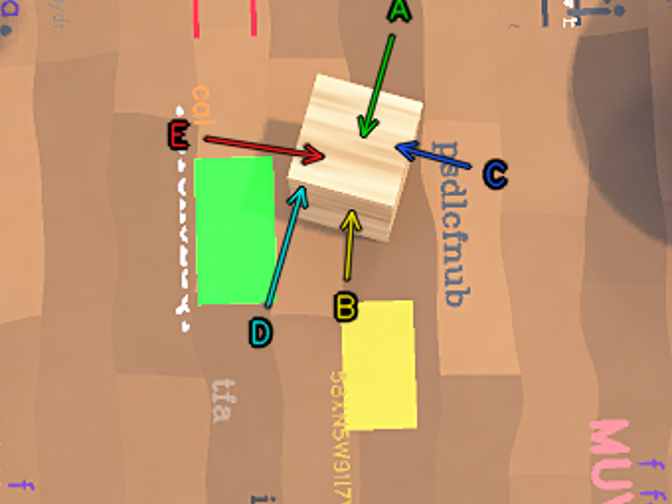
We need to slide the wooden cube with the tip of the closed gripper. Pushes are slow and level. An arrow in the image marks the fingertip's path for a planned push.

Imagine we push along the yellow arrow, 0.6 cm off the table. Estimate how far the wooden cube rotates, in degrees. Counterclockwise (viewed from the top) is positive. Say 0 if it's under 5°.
0
